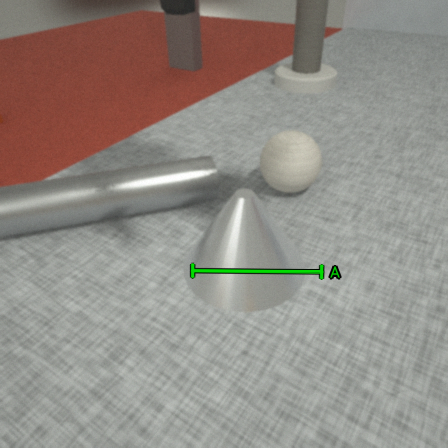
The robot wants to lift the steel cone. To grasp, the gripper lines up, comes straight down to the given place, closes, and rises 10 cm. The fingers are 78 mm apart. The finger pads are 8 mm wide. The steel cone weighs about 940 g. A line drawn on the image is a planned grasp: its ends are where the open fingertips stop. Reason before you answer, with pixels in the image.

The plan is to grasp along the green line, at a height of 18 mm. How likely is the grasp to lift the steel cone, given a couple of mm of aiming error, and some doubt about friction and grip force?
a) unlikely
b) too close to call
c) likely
Open fingertips: (192, 270) and (321, 271)
Way in: clear.
The fingers overlap it by 16 mm from their tips.
They meet a corner or a slope.
That's too steep for friction to hold.
Answer: a
